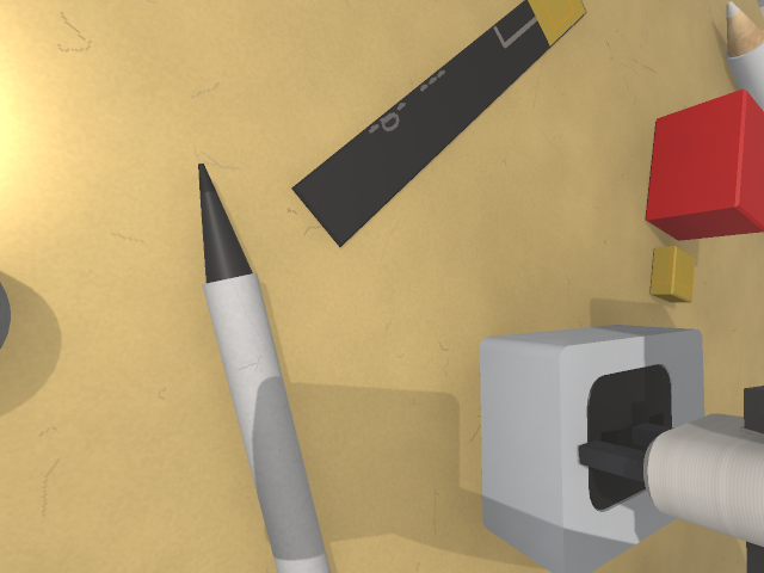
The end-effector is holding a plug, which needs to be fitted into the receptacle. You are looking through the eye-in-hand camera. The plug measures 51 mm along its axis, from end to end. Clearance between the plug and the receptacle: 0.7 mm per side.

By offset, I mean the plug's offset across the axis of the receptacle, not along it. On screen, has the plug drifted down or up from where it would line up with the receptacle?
Down
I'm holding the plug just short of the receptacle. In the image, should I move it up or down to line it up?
up
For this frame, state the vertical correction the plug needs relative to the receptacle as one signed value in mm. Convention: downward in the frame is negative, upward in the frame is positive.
+3.6 mm
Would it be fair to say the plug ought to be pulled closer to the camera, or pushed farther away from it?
pushed
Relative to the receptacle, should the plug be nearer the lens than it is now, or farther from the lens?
Farther
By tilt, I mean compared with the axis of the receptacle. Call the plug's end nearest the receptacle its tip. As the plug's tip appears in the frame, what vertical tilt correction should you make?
Tip tilted up
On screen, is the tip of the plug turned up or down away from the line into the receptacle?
down
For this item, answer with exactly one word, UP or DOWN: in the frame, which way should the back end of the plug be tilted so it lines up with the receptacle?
DOWN
